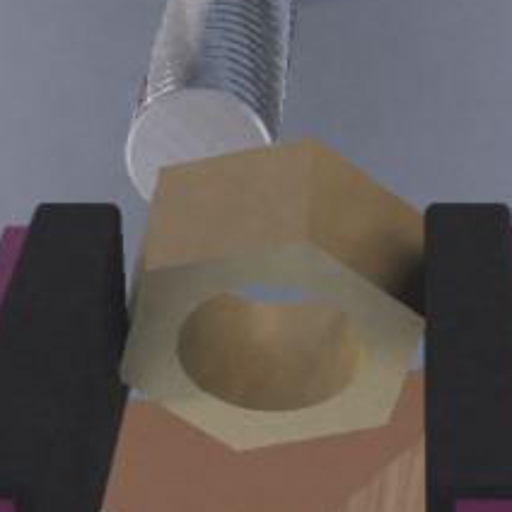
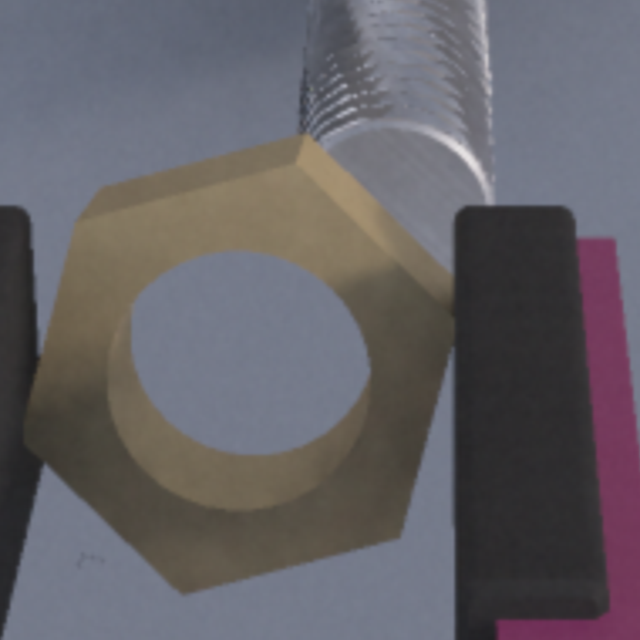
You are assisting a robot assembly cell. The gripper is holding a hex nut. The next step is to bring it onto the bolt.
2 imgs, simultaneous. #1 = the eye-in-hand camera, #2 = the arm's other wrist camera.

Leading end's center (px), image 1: (277, 243)
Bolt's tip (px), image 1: (199, 158)
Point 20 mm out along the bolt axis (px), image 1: (171, 286)
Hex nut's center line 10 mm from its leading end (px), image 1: (270, 348)
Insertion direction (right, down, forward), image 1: [0.00, -0.39, 0.92]
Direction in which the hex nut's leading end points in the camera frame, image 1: [0.00, -0.64, 0.77]
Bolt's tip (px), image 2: (391, 214)
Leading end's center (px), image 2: (253, 334)
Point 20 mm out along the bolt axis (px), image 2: (384, 399)
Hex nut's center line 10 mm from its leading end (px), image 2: (238, 380)
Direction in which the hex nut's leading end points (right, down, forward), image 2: [0.00, -0.10, 1.00]
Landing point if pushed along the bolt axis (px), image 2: (268, 213)
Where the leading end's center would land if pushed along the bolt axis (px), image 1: (288, 159)
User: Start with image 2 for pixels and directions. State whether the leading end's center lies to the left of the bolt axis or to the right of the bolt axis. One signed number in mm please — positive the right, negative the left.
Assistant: -6.9
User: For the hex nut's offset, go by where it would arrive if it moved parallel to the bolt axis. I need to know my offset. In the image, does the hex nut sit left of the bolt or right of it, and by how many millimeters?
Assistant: Left of it, 6.9 mm
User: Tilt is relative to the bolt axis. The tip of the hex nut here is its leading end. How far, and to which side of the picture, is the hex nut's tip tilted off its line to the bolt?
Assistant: 2° to the right
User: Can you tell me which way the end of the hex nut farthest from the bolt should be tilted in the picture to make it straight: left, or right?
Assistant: Right
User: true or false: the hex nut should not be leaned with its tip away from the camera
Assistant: true
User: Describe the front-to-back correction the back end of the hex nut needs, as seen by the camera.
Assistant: Leaning away from the camera
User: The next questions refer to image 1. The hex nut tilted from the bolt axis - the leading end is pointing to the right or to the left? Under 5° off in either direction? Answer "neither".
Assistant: neither
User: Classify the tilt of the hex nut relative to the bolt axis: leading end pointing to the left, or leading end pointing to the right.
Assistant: Left
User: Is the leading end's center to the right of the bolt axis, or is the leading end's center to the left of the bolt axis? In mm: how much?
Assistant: Right, 6.9 mm
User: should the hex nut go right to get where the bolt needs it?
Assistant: no
